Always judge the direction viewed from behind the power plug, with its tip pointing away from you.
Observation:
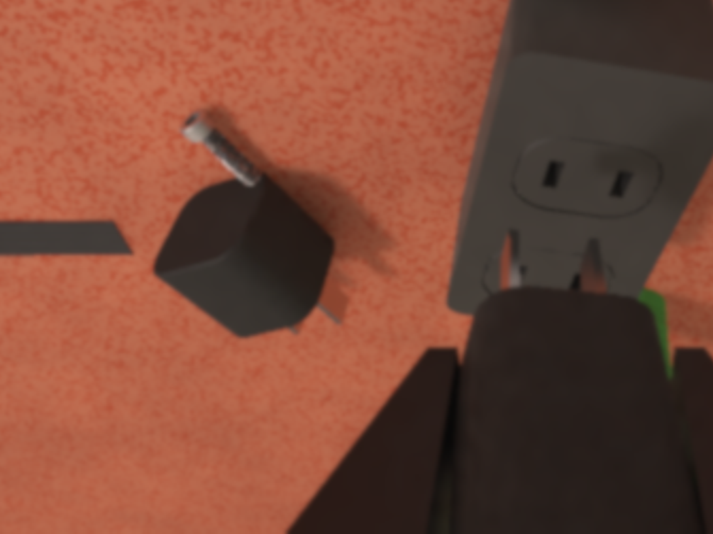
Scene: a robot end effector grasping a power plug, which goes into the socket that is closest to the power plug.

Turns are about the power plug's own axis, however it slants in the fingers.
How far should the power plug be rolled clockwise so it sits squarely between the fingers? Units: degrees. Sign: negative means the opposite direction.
-13.4

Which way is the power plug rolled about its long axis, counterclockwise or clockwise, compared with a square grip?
clockwise
